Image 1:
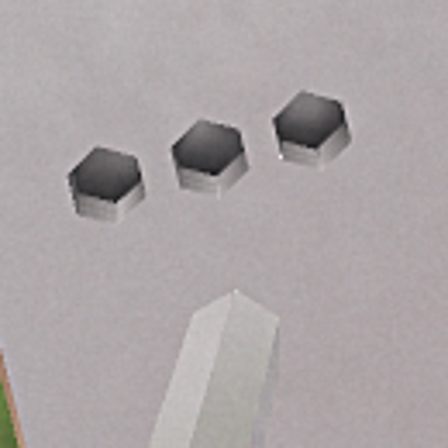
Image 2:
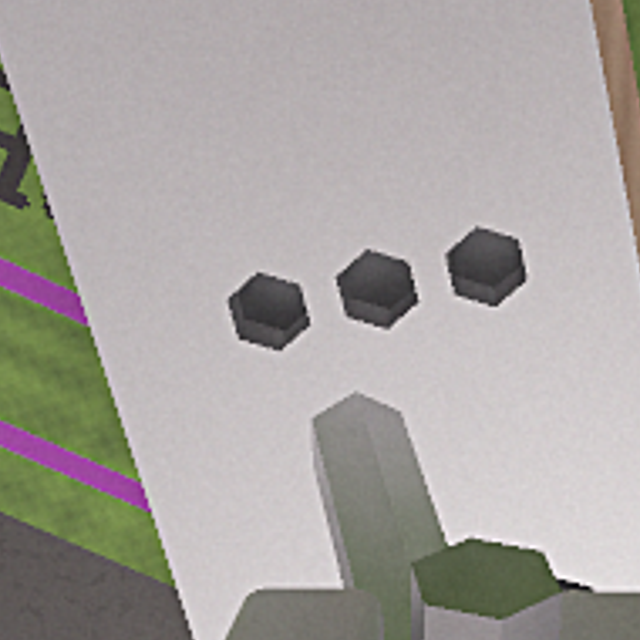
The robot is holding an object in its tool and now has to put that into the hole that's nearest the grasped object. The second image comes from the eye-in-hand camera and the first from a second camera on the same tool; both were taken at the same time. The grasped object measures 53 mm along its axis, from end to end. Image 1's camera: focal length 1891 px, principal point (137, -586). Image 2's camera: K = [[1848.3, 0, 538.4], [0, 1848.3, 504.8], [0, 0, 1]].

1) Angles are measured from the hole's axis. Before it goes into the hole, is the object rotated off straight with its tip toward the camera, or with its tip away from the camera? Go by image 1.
It's rotated with its tip away from the camera.
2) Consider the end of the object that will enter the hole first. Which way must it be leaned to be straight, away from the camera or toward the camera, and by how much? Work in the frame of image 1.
Toward the camera, 5°
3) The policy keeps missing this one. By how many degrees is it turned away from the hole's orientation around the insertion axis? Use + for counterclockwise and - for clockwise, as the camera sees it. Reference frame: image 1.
-13°
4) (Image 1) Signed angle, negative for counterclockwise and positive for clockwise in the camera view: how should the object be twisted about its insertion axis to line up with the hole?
-13°
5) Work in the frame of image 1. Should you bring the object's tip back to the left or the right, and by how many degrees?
The left, 10°
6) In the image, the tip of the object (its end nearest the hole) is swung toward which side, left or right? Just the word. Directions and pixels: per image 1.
right
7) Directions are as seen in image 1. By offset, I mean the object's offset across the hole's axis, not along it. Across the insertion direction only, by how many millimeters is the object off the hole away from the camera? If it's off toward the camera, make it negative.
+1 mm
